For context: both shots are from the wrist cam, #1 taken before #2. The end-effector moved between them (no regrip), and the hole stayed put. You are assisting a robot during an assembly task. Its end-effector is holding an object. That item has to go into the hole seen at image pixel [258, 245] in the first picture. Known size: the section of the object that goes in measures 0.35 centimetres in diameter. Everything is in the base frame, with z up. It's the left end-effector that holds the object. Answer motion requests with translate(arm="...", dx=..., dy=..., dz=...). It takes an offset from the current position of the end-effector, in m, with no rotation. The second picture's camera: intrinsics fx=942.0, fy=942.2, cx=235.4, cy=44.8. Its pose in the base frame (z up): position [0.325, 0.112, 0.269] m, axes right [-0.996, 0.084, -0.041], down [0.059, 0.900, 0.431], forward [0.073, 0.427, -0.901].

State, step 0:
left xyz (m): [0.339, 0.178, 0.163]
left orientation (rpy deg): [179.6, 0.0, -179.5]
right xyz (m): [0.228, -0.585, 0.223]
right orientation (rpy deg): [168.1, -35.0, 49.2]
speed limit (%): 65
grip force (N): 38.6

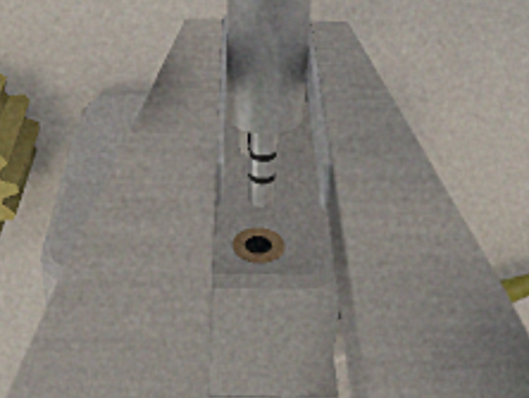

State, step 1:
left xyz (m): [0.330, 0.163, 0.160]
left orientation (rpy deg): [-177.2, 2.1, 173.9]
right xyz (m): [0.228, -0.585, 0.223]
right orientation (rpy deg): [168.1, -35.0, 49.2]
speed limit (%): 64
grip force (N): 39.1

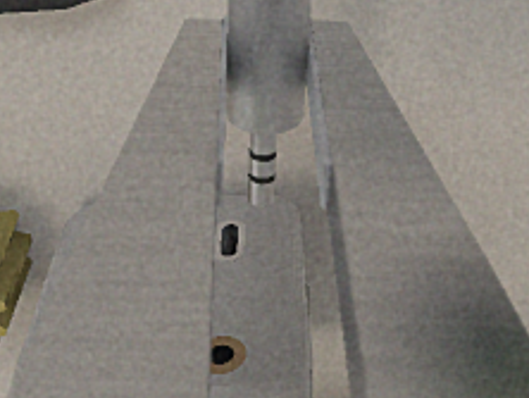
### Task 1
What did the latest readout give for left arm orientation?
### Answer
[-177.2, 2.1, 173.9]
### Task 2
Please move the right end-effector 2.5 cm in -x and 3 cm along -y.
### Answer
translate(arm="right", dx=-0.025, dy=-0.030, dz=0.000)
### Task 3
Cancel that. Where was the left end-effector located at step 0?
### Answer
[0.339, 0.178, 0.163]
